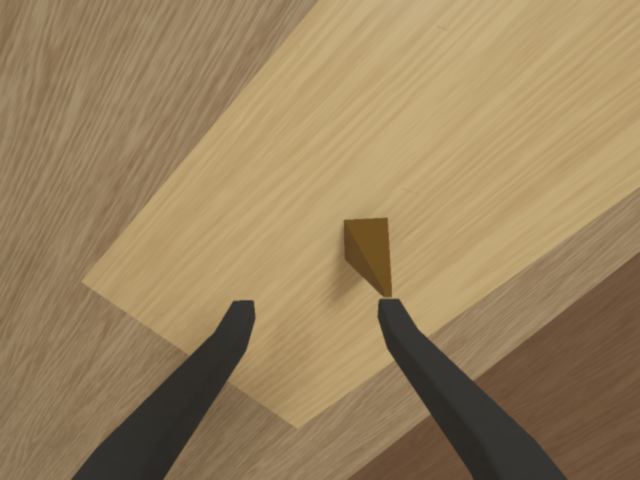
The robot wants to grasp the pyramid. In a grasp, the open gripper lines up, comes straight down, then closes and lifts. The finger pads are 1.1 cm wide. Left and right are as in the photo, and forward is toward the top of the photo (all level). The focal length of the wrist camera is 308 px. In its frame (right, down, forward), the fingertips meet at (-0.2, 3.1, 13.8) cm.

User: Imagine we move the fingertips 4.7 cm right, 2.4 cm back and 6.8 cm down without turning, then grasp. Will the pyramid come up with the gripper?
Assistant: Yes.
